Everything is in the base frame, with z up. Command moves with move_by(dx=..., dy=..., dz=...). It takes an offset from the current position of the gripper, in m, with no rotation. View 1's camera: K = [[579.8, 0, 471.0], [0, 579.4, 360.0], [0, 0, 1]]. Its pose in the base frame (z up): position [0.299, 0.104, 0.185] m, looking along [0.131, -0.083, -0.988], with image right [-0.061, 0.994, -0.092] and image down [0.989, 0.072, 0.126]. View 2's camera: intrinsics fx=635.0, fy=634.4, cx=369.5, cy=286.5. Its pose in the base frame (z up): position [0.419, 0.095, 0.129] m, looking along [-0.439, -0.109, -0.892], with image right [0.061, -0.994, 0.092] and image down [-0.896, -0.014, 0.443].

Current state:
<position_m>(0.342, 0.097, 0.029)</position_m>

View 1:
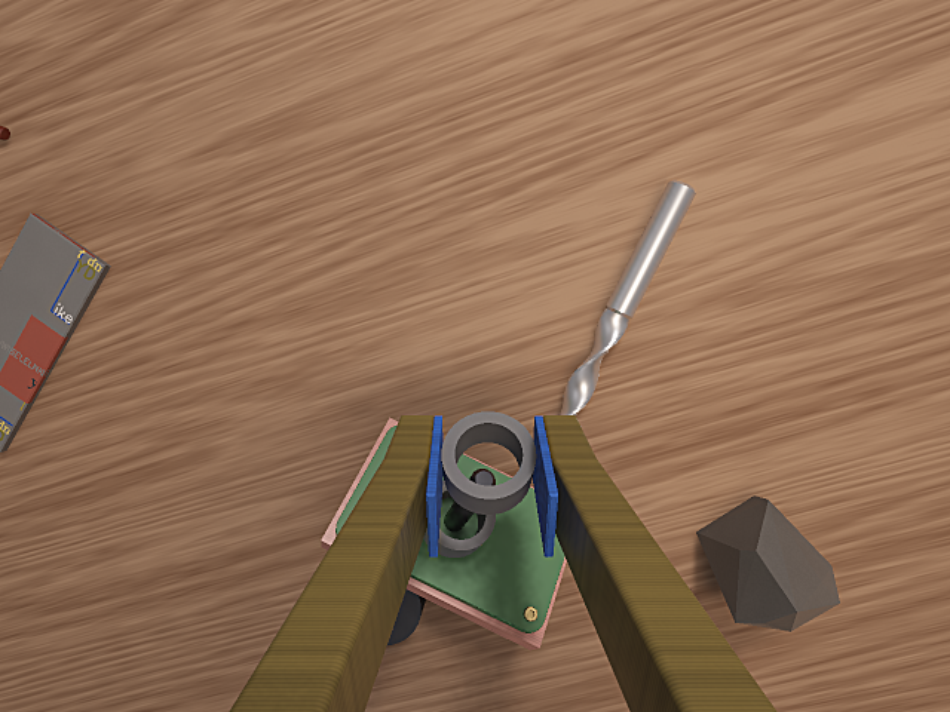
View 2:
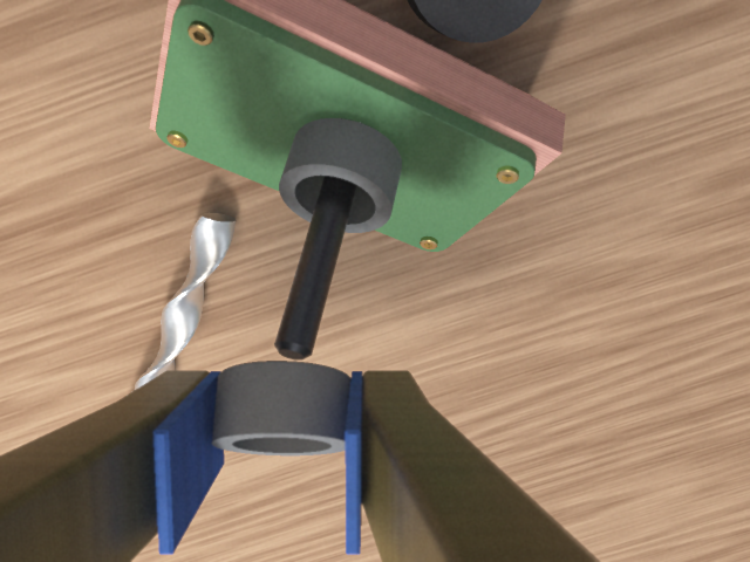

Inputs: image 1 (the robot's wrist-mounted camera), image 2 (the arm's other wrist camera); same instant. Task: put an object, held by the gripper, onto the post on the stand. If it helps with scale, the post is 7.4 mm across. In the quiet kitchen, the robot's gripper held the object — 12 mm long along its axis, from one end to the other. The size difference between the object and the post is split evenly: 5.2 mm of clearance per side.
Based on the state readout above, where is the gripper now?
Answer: (0.342, 0.097, 0.029)
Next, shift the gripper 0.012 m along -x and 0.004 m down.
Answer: move_by(dx=-0.012, dy=0.000, dz=-0.004)
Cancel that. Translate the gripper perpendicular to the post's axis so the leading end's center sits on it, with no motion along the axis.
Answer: move_by(dx=0.001, dy=0.000, dz=0.000)
